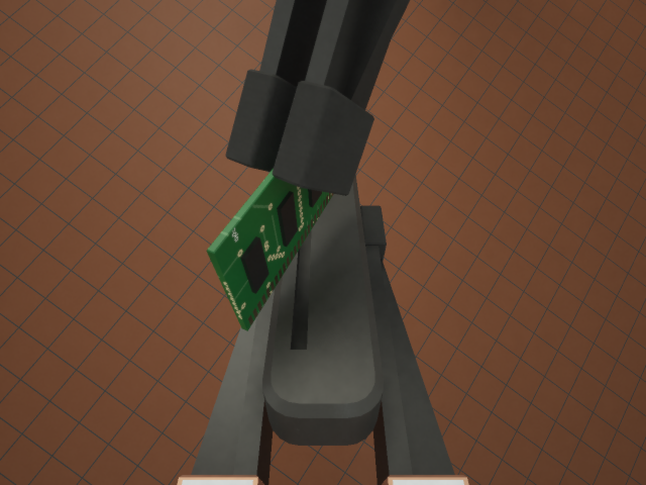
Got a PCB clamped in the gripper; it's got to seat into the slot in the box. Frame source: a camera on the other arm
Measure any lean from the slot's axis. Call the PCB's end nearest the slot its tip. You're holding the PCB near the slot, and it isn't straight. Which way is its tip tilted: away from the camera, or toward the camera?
away
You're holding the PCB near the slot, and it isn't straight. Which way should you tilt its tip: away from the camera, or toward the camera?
toward
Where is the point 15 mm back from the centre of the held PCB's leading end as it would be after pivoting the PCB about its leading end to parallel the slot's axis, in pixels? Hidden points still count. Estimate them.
(300, 193)
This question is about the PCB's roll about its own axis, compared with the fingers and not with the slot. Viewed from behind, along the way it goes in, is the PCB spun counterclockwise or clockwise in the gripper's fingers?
counterclockwise
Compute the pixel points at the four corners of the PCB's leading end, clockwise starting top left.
(340, 174), (345, 175), (250, 328), (244, 325)
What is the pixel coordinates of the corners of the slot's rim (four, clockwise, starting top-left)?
(301, 200), (312, 200), (306, 349), (290, 349)
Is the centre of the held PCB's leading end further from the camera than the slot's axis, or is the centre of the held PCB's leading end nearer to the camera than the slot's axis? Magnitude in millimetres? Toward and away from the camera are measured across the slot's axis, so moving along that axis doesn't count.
Nearer, 1.1 mm
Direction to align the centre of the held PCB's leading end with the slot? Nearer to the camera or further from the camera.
Further
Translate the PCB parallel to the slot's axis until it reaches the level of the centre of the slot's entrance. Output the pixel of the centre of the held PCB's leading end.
(303, 261)
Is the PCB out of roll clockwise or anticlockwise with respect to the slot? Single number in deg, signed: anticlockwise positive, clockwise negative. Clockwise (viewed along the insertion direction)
-25.2
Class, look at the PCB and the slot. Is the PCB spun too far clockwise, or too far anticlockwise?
clockwise
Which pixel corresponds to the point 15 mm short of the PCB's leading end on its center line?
(298, 201)
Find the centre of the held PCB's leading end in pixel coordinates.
(302, 239)
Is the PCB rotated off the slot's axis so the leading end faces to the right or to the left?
Right
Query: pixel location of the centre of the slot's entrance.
(303, 258)
